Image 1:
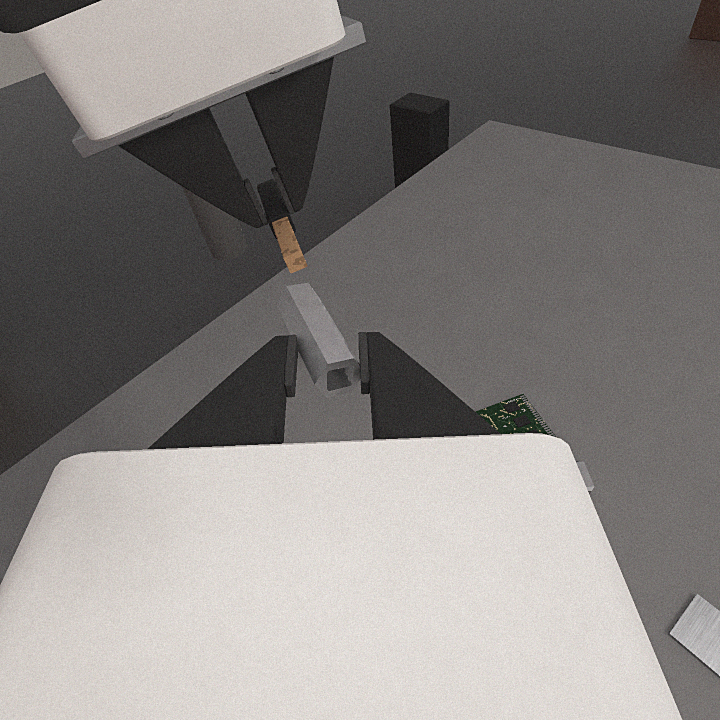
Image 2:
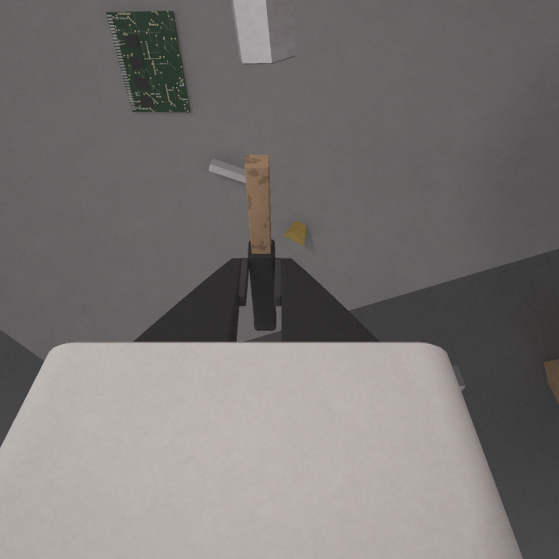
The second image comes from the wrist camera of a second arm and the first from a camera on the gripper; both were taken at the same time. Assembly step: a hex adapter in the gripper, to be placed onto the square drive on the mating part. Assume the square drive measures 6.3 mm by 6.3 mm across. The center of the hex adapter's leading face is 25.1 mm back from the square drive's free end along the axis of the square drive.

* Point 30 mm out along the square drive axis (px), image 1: [312, 307]
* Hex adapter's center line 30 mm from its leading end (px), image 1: [332, 364]
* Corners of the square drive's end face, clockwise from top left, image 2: [245, 154], [269, 154], [268, 167], [244, 167]
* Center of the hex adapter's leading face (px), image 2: [267, 57]
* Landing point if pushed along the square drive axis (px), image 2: [269, 163]
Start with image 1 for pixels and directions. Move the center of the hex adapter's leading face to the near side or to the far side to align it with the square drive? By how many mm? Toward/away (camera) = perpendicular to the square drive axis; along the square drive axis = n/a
Far side, 1 mm
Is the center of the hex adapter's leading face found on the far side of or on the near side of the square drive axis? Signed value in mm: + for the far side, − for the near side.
-1
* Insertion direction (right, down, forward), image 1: [-0.27, -0.59, 0.76]
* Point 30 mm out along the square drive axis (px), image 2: [250, 28]
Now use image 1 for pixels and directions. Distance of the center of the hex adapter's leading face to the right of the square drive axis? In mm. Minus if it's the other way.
-3
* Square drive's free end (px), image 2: [257, 161]
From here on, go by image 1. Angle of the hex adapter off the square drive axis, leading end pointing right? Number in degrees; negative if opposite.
-6.0
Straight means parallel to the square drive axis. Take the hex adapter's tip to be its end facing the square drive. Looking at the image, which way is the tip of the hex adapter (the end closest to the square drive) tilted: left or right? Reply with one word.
left
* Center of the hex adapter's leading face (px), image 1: [297, 300]
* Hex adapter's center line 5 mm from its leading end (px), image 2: [264, 29]
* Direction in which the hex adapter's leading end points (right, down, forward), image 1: [-0.38, -0.62, 0.68]
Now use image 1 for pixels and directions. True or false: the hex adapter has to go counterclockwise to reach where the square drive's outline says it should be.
True.
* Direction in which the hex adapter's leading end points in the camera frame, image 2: [0.10, 0.73, 0.68]
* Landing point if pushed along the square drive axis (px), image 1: [285, 263]
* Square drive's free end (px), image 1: [295, 262]
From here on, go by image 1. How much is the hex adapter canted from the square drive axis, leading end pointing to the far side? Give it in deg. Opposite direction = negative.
-5.7
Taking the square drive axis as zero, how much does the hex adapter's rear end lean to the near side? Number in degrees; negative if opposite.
-5.7
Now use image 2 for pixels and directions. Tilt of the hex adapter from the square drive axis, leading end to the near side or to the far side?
Near side
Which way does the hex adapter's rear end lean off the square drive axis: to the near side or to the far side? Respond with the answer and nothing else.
Far side
